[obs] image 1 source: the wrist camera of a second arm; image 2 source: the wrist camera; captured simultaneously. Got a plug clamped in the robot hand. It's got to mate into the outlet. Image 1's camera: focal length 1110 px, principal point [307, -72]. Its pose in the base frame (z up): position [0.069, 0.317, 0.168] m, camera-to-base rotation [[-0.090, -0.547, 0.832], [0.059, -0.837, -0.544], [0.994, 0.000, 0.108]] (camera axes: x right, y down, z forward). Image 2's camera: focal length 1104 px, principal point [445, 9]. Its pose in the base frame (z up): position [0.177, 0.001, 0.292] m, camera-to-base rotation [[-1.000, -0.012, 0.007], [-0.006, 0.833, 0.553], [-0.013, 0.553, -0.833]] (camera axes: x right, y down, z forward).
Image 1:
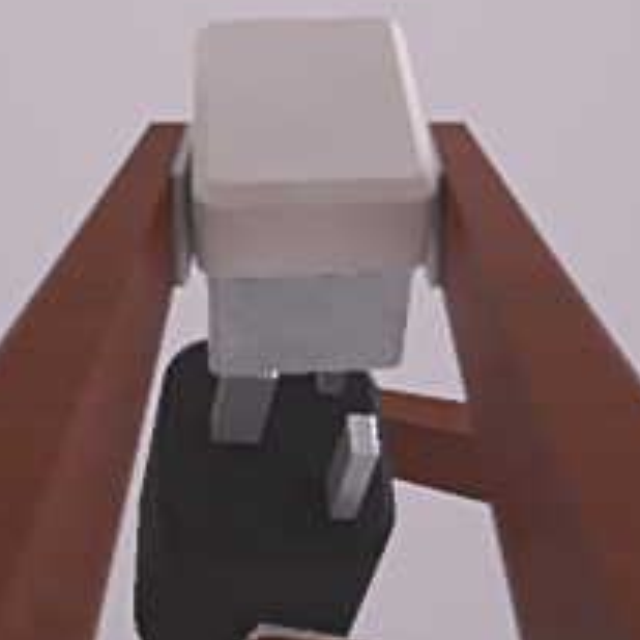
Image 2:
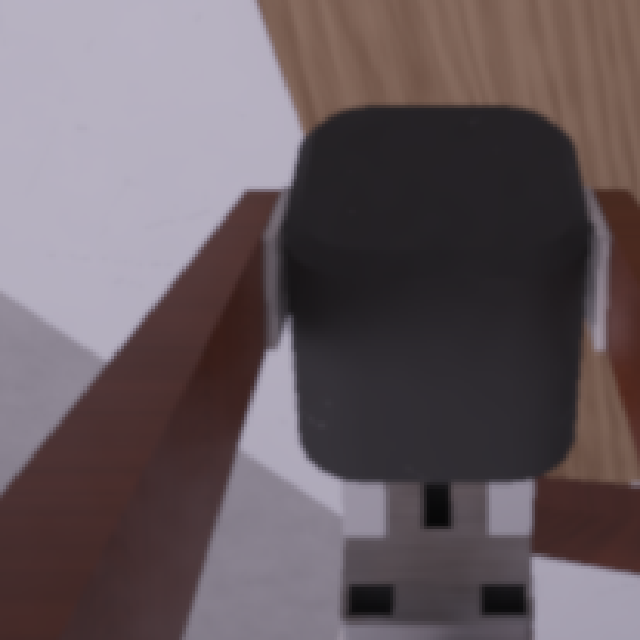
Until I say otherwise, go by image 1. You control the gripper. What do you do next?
Tilt the plug's rear end 9 deg to the right, pivoting on its tip. Then push it straight in.

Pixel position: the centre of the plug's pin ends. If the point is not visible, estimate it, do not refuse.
[298, 366]

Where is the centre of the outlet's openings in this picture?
[299, 277]

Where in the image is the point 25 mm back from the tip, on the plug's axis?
[271, 456]

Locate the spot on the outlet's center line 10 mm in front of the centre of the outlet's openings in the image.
[297, 320]

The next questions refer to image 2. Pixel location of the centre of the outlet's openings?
[437, 544]

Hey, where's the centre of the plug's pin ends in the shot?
[437, 475]

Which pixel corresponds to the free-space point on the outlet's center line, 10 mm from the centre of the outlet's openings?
[437, 512]

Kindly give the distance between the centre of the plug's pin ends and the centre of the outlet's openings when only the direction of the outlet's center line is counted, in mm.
21.3

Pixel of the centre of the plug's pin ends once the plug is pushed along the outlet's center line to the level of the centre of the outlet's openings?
[437, 546]

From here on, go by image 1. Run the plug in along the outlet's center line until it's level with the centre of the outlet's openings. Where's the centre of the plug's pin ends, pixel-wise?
[302, 276]
